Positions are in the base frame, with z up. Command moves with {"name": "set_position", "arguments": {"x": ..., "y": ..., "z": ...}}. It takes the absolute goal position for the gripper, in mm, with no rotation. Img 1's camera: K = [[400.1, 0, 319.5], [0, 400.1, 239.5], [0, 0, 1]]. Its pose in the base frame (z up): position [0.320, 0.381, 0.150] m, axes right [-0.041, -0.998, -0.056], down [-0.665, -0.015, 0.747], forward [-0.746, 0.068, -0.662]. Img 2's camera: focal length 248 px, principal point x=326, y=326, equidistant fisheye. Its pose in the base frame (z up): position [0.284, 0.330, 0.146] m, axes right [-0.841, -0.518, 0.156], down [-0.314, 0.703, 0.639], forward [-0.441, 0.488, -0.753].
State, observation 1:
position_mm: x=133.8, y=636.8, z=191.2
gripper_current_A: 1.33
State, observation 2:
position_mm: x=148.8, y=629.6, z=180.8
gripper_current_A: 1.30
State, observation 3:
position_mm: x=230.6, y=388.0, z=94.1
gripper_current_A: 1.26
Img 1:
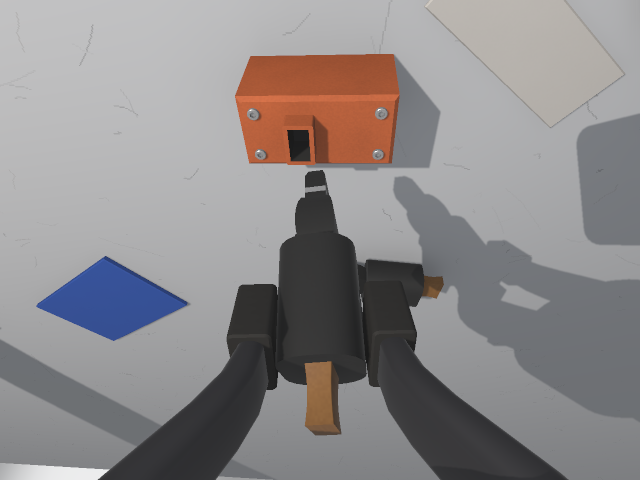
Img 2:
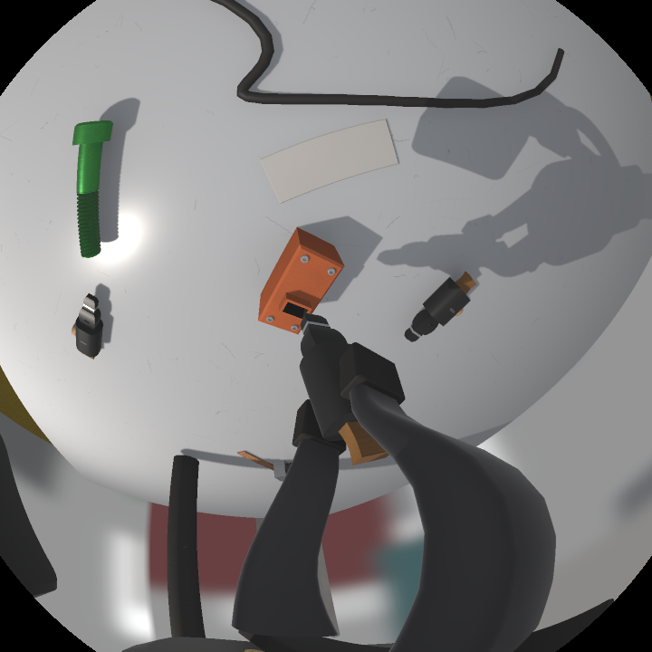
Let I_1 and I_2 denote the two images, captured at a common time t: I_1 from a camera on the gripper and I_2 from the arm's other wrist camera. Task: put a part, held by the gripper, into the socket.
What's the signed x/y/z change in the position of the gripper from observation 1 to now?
x=96.8, y=-248.8, z=-97.1
